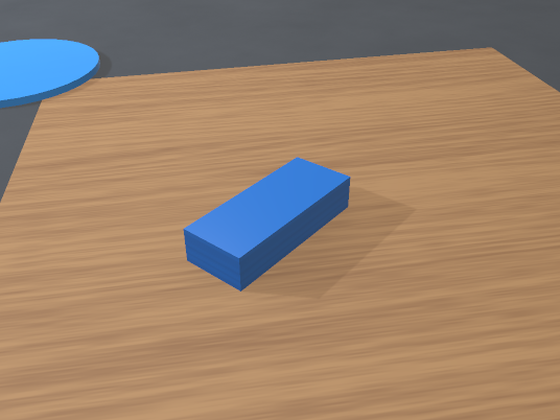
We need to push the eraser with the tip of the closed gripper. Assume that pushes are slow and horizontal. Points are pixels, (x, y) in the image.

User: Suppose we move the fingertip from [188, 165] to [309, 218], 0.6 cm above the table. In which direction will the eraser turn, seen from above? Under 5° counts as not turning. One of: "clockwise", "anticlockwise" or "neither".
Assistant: clockwise
